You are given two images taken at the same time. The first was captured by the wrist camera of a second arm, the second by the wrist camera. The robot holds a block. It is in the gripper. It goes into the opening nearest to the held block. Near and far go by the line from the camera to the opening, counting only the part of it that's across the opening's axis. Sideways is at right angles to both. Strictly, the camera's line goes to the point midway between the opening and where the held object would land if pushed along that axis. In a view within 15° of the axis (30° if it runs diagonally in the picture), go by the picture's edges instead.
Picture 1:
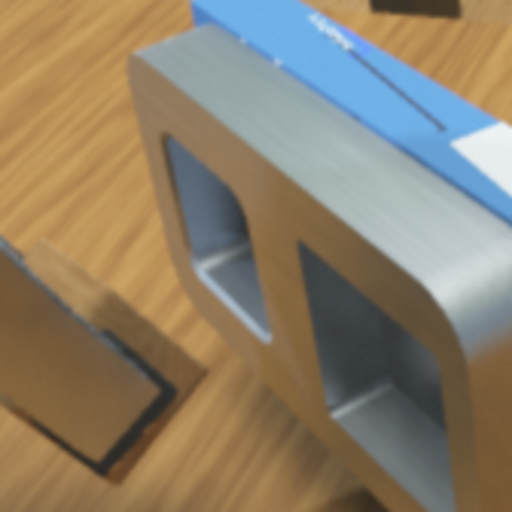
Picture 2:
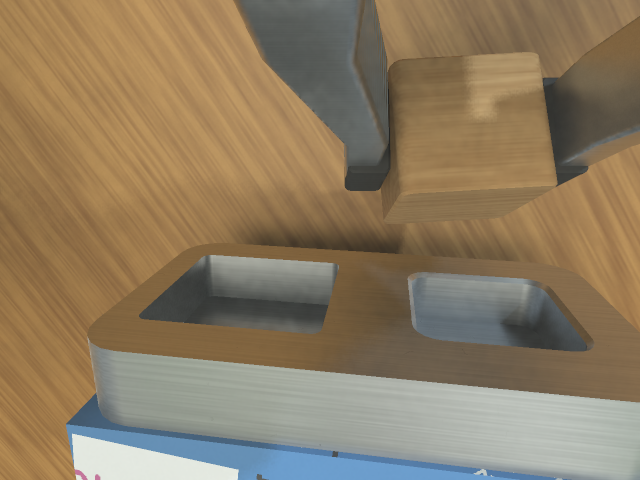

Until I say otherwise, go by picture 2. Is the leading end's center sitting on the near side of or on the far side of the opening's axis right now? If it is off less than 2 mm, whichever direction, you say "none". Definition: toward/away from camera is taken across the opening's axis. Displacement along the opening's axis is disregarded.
Near side
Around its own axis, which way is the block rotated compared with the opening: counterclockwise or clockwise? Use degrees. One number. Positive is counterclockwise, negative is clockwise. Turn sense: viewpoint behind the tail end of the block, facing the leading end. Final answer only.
+8
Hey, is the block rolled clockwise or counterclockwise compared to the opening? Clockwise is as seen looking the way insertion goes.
Counterclockwise
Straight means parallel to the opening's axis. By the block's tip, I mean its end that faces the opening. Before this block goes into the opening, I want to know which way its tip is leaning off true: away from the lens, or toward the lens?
Toward the lens
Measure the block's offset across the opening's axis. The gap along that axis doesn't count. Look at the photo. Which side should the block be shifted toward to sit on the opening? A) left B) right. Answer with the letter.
B
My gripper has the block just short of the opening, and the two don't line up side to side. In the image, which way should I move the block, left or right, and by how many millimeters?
Right, 9.7 mm
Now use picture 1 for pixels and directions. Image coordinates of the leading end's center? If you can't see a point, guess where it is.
[124, 302]
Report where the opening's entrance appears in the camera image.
[213, 236]
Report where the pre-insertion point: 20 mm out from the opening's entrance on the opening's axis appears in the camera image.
[131, 273]
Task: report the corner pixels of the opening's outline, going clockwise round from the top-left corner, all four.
[158, 128], [240, 200], [271, 346], [191, 266]
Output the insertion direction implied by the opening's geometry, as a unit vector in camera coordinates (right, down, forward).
[0.82, -0.38, 0.42]
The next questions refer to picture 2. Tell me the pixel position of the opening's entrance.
[488, 305]
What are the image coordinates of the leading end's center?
[459, 207]
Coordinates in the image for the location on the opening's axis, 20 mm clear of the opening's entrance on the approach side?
[498, 231]
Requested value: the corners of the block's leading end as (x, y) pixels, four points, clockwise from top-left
[405, 194], [559, 185], [500, 218], [384, 224]
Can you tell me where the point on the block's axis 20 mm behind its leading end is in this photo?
[451, 129]
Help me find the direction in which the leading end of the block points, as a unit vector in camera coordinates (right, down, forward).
[0.06, 0.98, -0.17]
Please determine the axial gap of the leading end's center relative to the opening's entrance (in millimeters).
25.8
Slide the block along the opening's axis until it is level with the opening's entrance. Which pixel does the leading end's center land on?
[448, 304]
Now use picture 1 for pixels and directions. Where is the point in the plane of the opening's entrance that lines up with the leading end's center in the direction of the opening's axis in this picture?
[235, 251]
